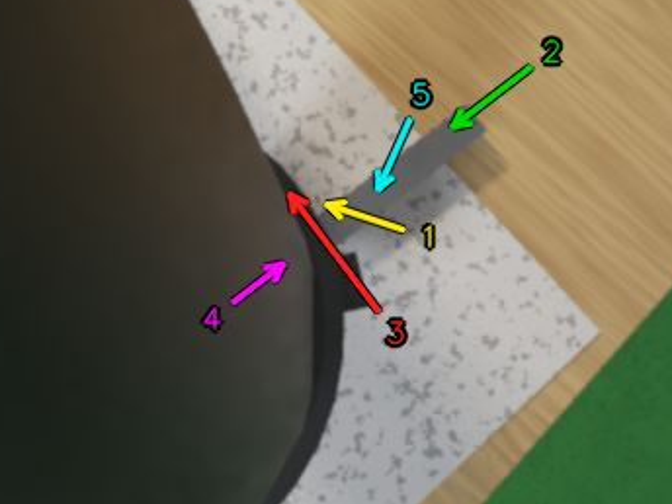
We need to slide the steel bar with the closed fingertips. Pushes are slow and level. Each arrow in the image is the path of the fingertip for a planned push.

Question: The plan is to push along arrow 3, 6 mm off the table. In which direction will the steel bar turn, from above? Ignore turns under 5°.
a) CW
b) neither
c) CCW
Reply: a
